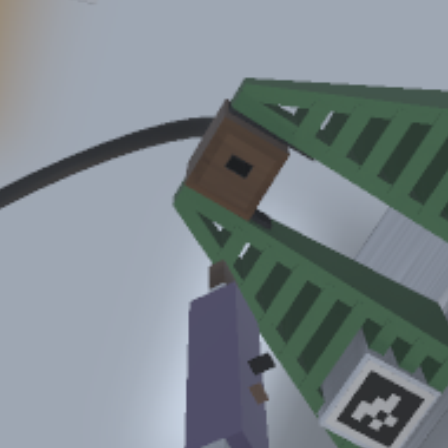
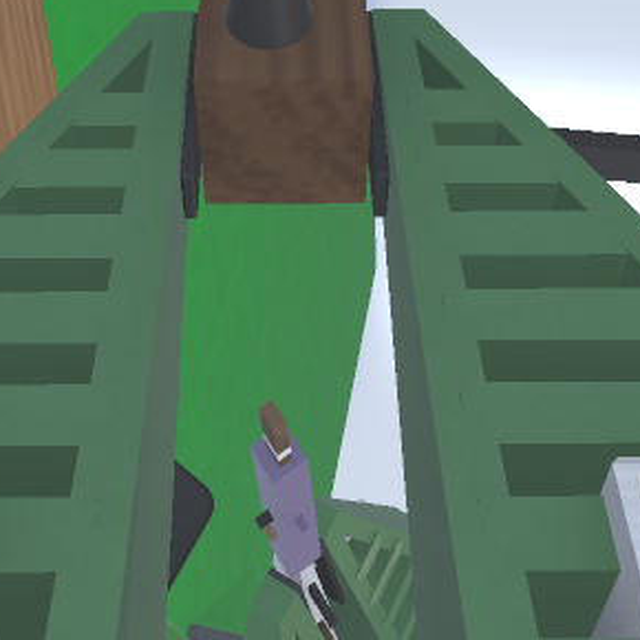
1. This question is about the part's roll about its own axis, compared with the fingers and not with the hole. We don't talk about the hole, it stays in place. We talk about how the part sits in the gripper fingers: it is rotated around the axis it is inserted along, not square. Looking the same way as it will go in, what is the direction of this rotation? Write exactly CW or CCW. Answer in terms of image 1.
CCW
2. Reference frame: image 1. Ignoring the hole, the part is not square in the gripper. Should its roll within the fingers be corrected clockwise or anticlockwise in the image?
Clockwise
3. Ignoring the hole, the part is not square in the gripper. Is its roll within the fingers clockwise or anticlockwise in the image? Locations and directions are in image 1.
Anticlockwise
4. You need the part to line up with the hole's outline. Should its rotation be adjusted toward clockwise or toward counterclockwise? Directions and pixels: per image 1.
It should be adjusted toward counterclockwise.
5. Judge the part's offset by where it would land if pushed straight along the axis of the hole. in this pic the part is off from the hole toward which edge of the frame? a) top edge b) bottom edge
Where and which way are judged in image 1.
a
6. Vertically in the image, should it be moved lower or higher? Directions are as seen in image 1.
Lower
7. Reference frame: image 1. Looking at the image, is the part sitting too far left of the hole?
Yes
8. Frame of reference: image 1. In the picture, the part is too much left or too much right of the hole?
Too much left
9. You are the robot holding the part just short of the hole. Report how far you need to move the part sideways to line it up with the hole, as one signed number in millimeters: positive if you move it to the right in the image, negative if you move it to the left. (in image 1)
+2 mm
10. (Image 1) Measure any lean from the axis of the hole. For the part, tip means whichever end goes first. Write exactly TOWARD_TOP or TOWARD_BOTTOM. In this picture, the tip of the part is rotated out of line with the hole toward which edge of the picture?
TOWARD_TOP
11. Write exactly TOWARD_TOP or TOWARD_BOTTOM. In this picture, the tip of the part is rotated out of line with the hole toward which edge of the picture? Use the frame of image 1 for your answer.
TOWARD_TOP
